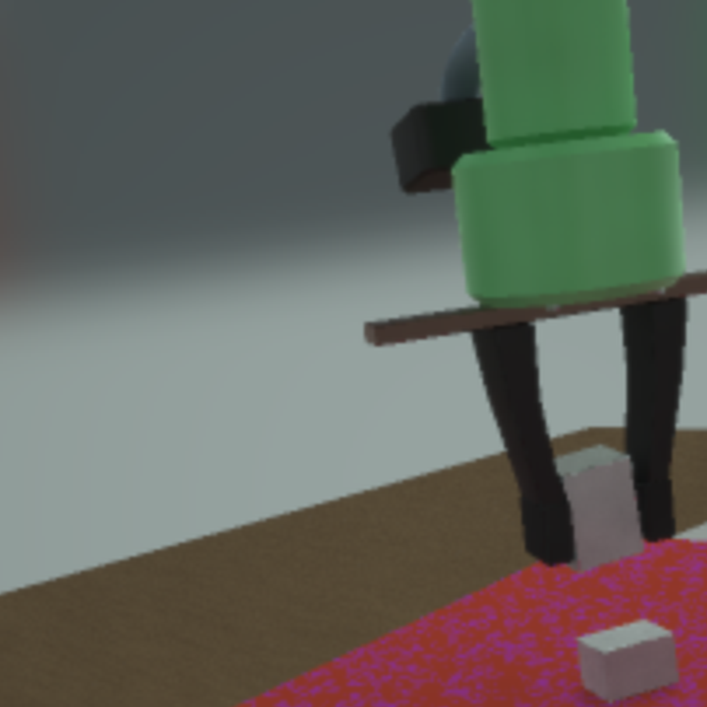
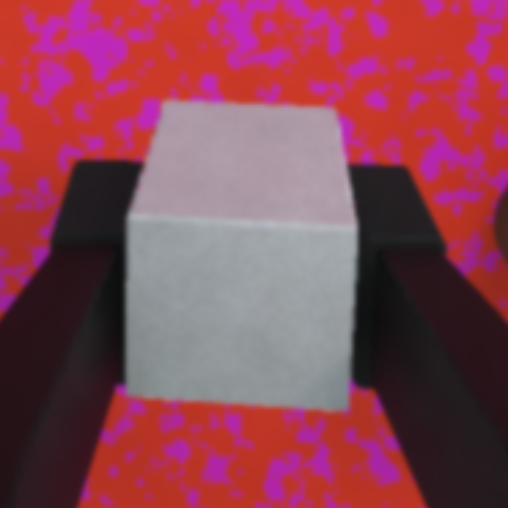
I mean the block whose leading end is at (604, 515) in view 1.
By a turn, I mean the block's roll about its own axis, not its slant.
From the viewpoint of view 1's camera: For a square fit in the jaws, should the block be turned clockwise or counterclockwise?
Clockwise

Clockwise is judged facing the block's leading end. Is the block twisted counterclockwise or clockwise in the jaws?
Counterclockwise

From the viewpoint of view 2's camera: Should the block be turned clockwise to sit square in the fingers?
No
